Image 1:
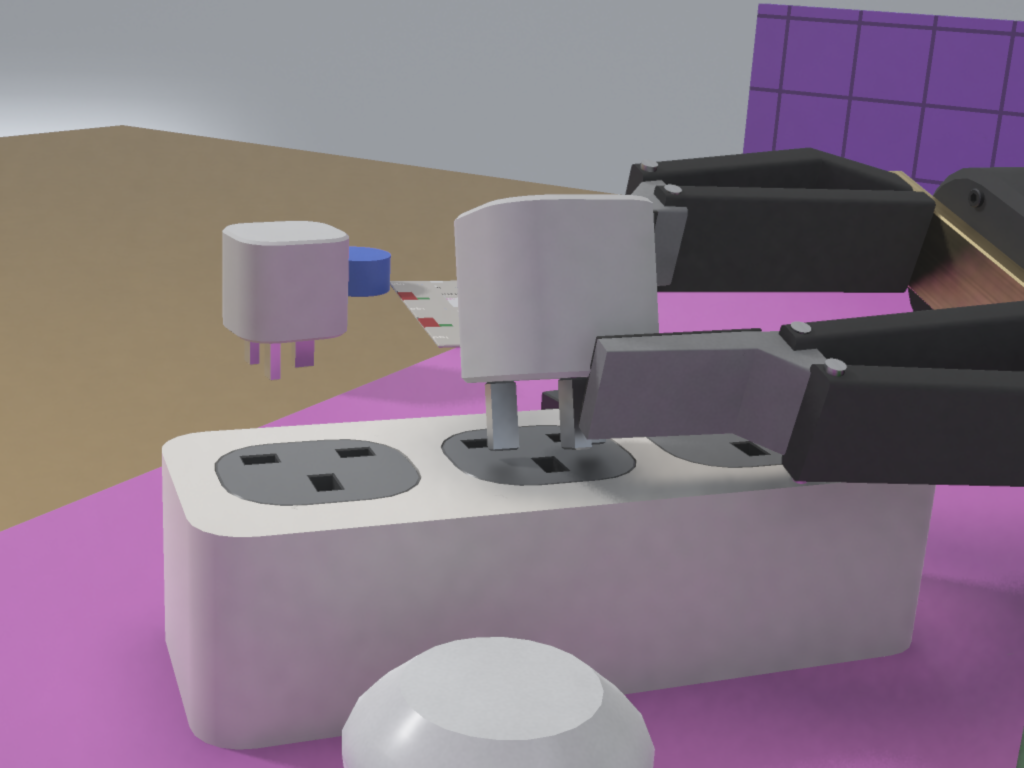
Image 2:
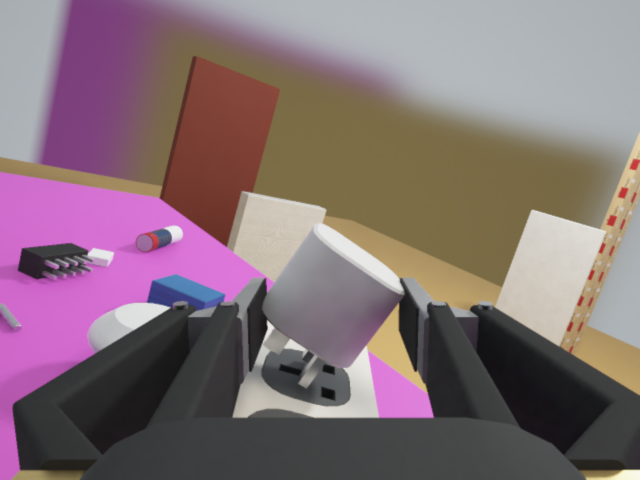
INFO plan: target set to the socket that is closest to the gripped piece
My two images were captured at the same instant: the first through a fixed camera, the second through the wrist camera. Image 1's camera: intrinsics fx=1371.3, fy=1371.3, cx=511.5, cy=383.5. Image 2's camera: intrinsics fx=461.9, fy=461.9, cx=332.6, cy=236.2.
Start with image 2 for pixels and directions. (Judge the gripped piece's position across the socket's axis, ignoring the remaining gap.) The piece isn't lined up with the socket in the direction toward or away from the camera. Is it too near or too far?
Too near
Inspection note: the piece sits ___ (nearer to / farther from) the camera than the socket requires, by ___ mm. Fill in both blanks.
Nearer to, 2.0 mm
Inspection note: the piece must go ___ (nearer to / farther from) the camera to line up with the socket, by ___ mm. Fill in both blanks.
Farther from, 2.0 mm
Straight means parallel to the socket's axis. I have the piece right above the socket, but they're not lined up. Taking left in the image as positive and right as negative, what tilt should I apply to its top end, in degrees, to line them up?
18.2°
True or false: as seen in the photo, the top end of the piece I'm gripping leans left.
False
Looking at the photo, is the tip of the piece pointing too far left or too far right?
It's pointing too far left.
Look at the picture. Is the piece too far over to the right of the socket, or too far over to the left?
left
